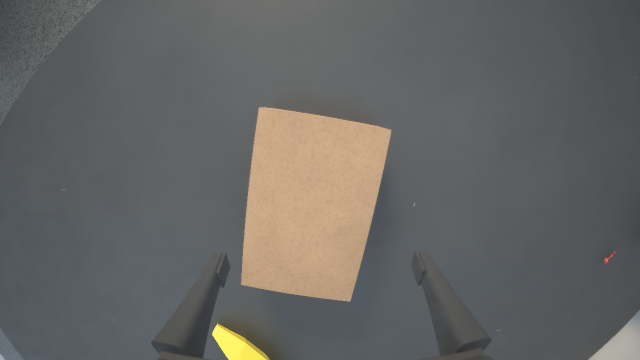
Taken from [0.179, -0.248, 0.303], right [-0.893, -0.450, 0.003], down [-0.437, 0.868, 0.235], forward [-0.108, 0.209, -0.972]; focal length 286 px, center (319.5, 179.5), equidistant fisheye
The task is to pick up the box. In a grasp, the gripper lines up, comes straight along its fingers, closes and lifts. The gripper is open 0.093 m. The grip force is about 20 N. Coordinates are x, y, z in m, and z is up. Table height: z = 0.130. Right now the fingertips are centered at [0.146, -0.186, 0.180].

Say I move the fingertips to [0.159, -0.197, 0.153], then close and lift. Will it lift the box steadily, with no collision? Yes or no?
Yes

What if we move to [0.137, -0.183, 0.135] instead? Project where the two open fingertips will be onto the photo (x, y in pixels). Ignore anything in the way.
[260, 235] and [402, 233]

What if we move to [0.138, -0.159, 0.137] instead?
[244, 263] and [382, 262]

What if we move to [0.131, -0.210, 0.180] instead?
[273, 235] and [459, 229]

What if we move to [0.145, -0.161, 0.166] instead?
[224, 279] and [383, 280]

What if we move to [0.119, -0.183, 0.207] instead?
[268, 319] and [468, 307]

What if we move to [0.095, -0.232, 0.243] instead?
[395, 315] and [603, 270]
